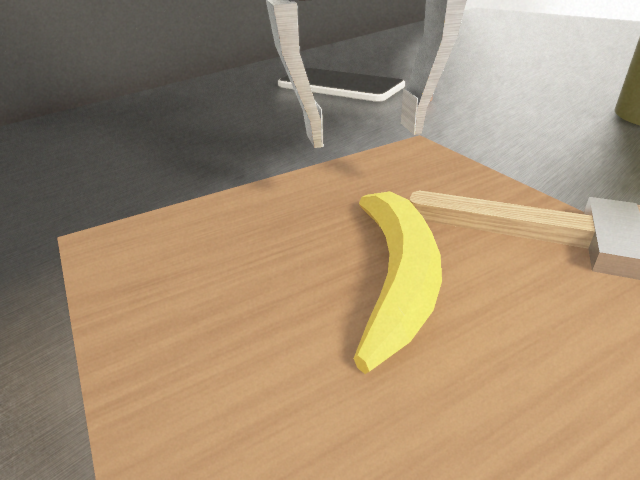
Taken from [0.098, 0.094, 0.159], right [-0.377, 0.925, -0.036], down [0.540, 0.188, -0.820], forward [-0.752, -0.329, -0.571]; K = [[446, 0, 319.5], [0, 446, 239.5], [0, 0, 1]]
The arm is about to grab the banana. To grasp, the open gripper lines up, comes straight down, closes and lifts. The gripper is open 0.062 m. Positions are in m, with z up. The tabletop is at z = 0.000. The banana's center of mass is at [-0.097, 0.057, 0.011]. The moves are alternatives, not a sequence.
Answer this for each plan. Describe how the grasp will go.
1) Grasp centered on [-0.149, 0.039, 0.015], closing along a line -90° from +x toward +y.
It slips out of the fingers as they lift.
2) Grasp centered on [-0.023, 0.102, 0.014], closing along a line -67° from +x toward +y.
The fingers miss it, and close on air.
